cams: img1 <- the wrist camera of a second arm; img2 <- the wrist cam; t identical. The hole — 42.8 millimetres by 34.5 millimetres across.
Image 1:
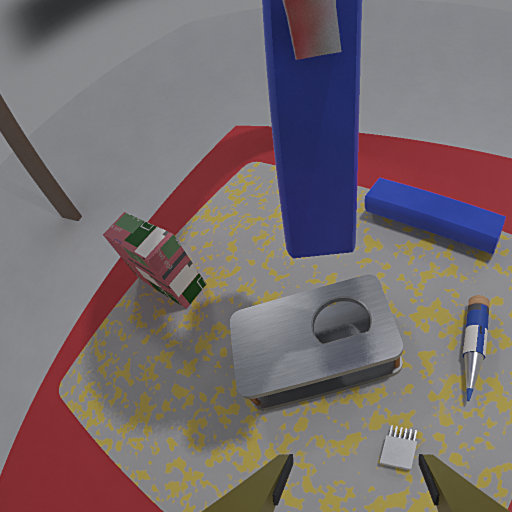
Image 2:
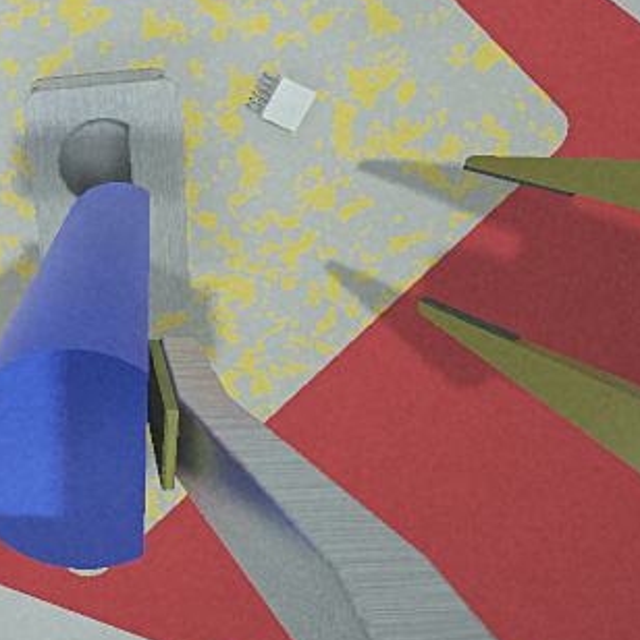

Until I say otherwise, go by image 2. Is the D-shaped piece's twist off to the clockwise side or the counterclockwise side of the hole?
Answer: clockwise
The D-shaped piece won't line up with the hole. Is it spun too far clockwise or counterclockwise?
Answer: It's spun 5° too far clockwise.
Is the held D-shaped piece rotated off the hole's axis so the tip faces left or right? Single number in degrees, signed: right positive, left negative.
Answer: 6
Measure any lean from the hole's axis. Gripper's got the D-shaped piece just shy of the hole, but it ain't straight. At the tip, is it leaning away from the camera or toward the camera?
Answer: Away
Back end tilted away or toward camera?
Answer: toward
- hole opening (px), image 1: [341, 321]
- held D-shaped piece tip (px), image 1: [320, 242]
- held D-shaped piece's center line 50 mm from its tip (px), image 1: [316, 159]
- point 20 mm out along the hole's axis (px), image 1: [337, 307]
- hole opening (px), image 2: [103, 163]
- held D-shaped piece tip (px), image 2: [117, 235]
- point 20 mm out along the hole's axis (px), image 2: [107, 177]
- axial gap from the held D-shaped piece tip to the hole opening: 84.5 mm
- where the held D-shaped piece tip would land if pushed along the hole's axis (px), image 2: [101, 164]
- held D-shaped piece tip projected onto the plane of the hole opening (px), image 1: [340, 320]
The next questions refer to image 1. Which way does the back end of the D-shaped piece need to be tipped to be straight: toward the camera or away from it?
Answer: The back end needs to be tipped toward the camera.
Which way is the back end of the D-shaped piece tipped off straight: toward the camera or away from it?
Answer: The back end is tipped away from the camera.
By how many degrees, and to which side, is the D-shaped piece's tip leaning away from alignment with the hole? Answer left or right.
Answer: 9 degrees, left
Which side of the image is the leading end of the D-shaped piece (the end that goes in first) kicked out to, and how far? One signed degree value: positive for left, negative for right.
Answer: 9°
